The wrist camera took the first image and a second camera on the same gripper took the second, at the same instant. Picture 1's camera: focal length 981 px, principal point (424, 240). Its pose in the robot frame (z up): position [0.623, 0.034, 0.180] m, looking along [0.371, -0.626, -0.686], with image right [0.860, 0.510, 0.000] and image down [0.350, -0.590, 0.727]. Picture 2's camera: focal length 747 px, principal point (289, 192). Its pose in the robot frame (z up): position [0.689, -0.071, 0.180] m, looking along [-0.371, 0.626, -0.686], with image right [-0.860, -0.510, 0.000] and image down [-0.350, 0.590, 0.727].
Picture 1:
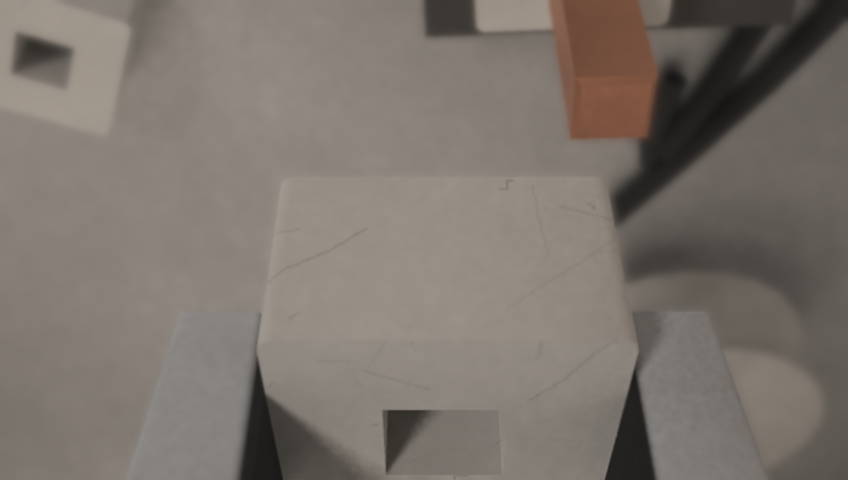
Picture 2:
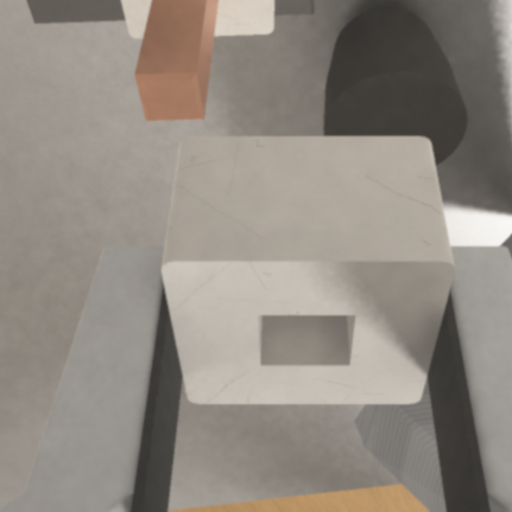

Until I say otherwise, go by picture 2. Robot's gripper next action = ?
Turn the held square ring 2.4 degrees anticlockwise, as seen from its tail end. Shift the held square ring 16.9 mm to the left and 2.8 mm further from the camera. Then guide it straight on.
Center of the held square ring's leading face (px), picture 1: (442, 281)
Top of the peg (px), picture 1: (613, 112)
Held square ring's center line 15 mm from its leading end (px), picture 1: (444, 435)
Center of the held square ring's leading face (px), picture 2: (303, 218)
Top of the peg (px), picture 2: (169, 100)
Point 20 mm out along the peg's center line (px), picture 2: (150, 215)
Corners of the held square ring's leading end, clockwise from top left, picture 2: (178, 134), (432, 134), (404, 285), (200, 285)
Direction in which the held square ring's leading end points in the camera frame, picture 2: [0.00, -0.73, 0.69]
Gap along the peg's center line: 21.2 mm
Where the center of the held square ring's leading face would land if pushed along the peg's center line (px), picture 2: (301, 95)
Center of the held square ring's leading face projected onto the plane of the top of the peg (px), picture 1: (439, 119)

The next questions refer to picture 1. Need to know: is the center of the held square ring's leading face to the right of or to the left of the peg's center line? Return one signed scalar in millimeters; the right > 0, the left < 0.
-17.0

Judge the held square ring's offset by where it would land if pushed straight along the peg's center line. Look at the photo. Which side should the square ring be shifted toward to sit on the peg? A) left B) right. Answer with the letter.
B
